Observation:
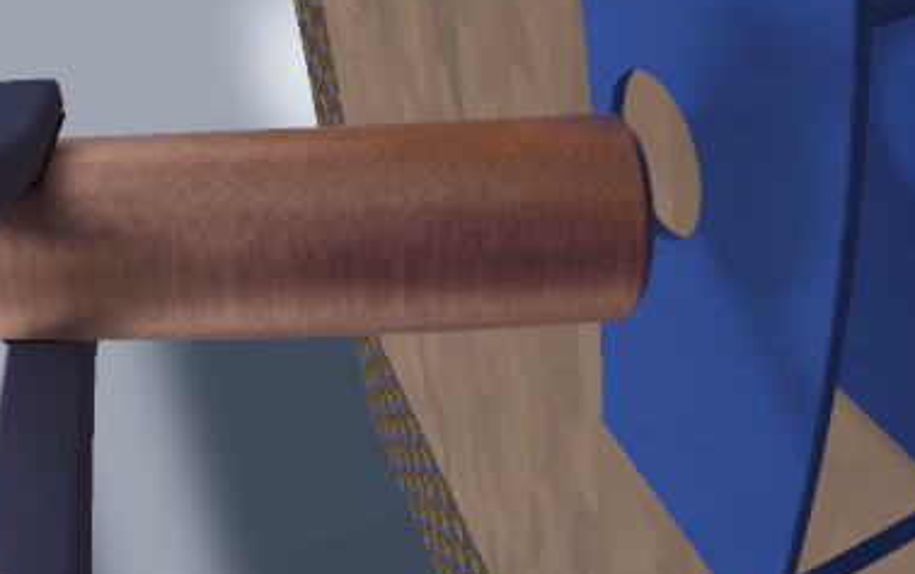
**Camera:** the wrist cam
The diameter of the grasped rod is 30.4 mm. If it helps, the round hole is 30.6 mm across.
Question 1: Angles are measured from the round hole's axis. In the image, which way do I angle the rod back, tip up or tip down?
Tip up
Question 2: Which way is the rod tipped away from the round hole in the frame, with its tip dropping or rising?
dropping
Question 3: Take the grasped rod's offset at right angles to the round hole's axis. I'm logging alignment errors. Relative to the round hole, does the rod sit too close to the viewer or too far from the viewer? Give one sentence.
It sits too close to the viewer.
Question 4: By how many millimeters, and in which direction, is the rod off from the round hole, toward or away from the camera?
19 mm toward the camera
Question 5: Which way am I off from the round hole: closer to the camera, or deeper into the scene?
Closer to the camera.
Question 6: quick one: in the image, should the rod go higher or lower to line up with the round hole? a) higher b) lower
a
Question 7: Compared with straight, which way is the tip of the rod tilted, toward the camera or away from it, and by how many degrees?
Toward the camera, 8°
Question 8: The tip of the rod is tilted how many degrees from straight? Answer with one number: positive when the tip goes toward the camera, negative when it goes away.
+8°
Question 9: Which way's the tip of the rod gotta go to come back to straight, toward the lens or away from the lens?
Away
